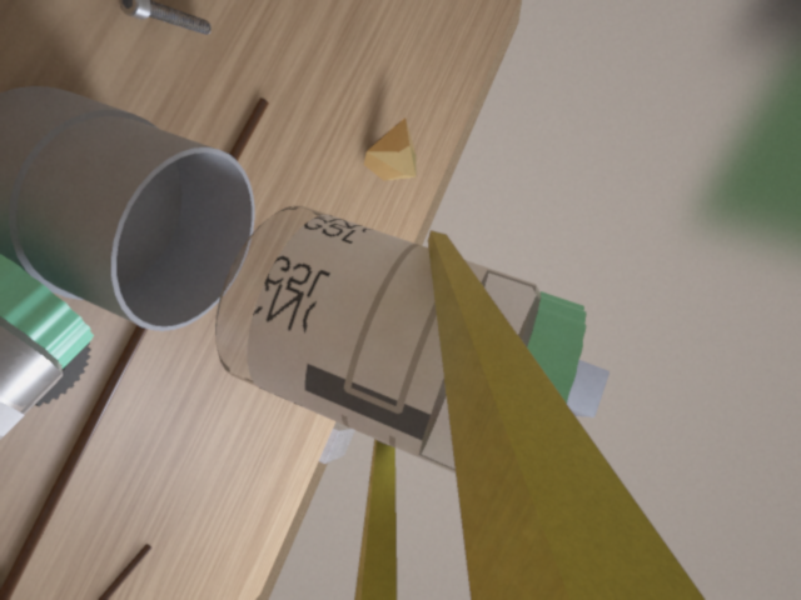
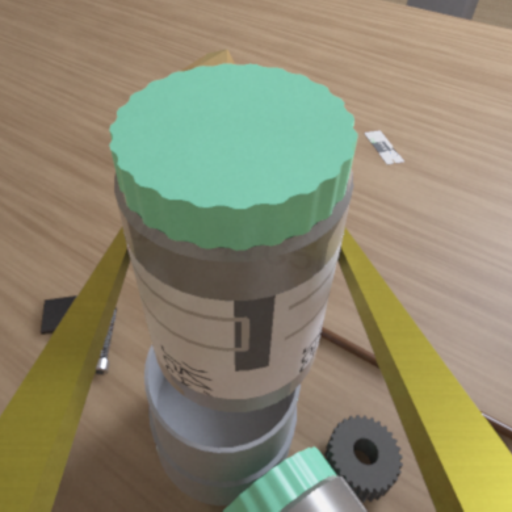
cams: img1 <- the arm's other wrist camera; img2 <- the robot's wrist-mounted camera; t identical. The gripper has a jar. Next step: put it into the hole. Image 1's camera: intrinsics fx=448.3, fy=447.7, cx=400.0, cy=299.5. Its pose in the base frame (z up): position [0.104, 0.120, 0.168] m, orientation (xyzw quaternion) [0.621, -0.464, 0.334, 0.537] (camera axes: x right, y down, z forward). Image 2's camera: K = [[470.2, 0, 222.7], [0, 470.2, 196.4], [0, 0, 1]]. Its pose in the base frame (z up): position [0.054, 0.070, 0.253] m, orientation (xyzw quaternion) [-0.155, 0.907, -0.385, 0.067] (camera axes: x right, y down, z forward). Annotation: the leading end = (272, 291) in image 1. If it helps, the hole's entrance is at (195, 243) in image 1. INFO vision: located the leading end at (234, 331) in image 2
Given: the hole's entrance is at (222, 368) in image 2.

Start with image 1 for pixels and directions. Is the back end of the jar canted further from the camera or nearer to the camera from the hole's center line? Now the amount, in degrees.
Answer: 0 degrees

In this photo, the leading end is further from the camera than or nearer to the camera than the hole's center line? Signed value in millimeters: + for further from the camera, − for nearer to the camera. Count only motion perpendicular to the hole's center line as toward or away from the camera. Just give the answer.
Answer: 0

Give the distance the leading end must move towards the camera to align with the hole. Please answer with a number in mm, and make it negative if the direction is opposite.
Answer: 0
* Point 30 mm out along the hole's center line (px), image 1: (270, 273)
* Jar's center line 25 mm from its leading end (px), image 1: (340, 317)
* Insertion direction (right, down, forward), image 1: [-0.91, -0.36, 0.20]
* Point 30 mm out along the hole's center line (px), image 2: (222, 330)
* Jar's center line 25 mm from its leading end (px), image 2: (234, 291)
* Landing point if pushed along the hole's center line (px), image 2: (233, 374)
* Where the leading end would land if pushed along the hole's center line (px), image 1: (189, 256)

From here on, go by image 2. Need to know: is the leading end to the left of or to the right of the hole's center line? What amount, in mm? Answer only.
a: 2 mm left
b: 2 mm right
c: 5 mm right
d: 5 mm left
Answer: c

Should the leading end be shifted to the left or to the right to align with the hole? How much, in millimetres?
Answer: 5 mm left
